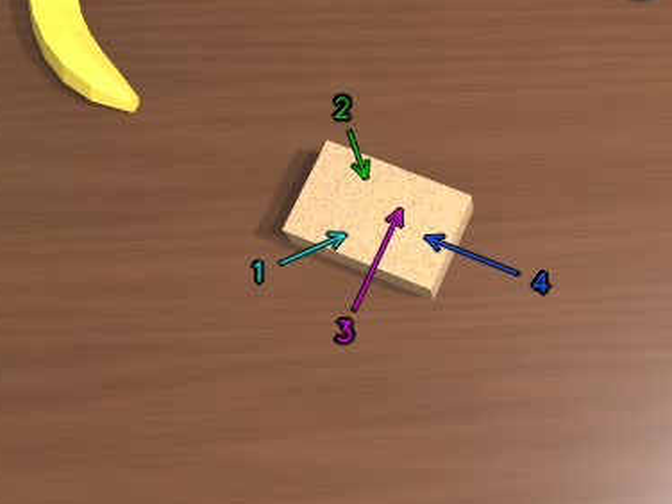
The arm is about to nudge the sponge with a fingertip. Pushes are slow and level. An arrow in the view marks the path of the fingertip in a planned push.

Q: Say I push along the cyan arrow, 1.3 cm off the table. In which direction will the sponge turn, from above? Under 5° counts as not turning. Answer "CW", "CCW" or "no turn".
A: CW
